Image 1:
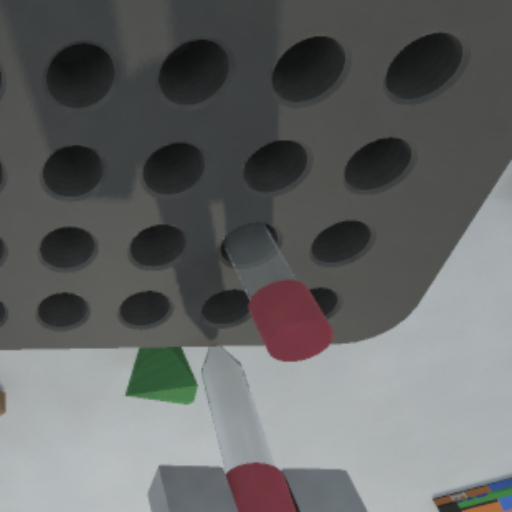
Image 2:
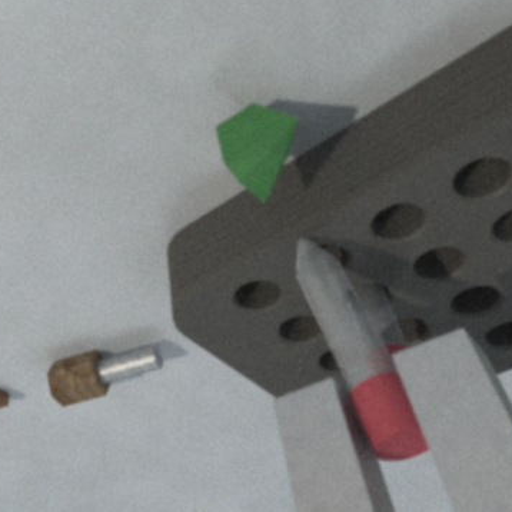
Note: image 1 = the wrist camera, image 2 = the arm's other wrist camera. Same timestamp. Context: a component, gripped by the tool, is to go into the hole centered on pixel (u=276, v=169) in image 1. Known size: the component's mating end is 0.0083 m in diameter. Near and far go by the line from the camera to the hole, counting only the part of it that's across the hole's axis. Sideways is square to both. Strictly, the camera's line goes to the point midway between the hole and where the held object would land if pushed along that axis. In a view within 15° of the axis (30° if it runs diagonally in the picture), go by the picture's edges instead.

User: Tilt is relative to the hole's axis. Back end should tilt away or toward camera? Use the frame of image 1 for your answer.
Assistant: away
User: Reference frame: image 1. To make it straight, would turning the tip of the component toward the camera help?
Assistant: Yes
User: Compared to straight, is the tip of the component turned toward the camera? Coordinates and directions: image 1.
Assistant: No
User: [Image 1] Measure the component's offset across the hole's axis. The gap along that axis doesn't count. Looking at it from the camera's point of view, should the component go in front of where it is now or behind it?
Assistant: front
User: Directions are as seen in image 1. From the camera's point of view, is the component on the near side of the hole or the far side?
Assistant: The far side.
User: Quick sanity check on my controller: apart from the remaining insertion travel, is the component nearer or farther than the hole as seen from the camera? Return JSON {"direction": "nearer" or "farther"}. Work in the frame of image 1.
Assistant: {"direction": "farther"}
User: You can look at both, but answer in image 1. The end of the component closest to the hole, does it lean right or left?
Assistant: It leans right.
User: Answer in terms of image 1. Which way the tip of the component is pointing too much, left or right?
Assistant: It points too much to the right.
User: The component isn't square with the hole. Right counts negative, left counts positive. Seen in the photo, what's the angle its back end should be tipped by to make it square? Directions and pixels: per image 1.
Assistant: -2°
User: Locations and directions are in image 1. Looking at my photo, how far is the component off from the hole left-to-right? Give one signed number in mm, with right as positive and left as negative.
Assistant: -23.8 mm
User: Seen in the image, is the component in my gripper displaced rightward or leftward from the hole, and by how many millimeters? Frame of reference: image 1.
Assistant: Leftward, 23.8 mm
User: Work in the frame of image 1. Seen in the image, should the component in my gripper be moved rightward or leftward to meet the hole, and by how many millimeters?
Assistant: Rightward, 23.8 mm
